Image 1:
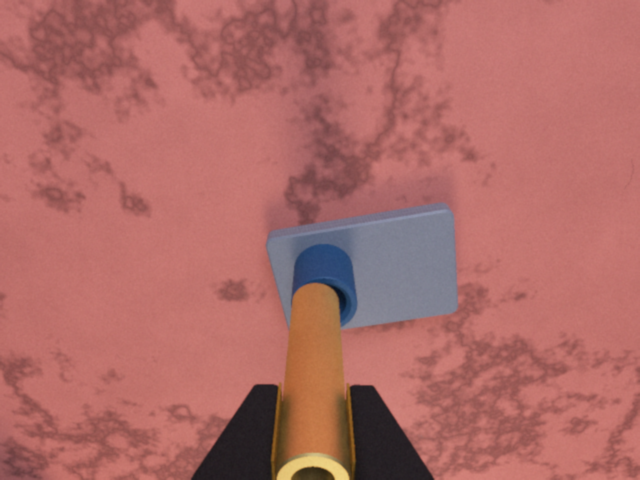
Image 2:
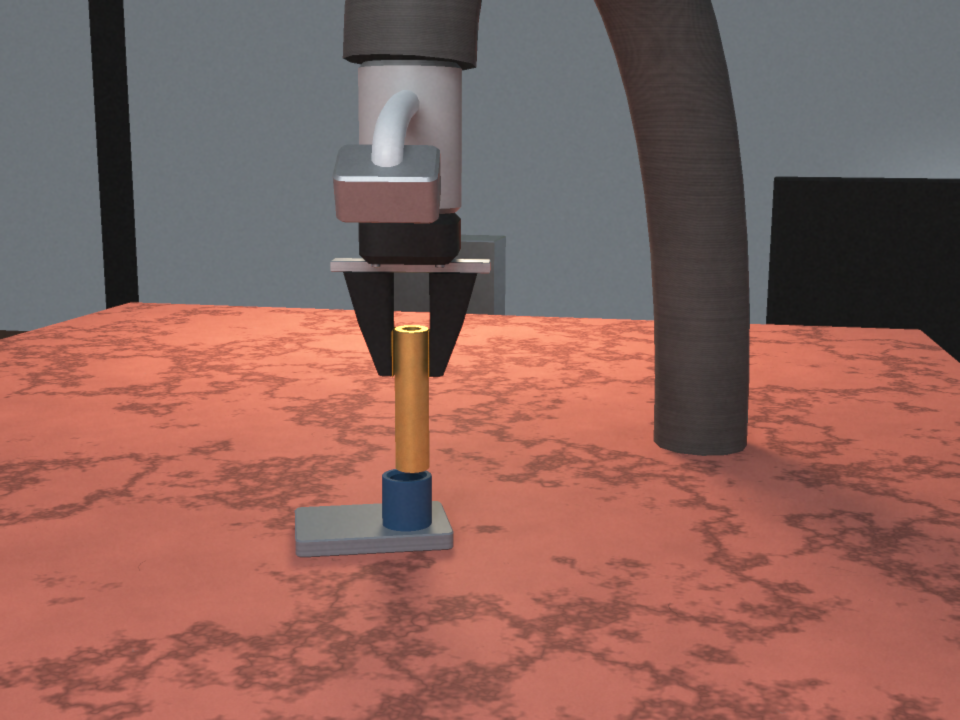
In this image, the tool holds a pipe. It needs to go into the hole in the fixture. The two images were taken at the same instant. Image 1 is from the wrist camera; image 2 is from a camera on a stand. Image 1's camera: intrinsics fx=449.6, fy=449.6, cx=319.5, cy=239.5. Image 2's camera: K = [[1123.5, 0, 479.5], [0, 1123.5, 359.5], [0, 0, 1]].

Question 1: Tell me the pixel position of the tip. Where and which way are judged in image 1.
[315, 303]

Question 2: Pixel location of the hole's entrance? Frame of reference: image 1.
[324, 305]

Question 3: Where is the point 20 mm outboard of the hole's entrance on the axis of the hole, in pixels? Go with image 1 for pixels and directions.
[324, 335]

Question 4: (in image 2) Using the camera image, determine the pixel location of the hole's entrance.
[406, 474]

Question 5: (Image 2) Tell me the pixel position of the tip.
[412, 467]

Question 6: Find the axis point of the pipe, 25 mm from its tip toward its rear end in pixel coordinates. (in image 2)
[412, 425]

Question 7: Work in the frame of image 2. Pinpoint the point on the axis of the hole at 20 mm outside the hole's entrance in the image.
[406, 441]

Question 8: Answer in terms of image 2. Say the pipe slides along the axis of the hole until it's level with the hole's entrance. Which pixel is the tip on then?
[412, 477]

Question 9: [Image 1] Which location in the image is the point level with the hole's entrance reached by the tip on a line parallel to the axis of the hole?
[315, 294]

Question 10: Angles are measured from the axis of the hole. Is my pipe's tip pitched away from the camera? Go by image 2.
Yes.

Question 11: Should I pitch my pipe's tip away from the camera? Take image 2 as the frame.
No.

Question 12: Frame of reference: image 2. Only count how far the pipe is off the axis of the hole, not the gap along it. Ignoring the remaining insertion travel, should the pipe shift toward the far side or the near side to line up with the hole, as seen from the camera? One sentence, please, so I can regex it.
It should shift toward the far side.

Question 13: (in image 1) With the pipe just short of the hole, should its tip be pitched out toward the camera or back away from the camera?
Out toward the camera

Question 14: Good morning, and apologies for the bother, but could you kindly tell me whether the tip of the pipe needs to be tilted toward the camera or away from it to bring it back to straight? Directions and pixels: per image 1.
Toward
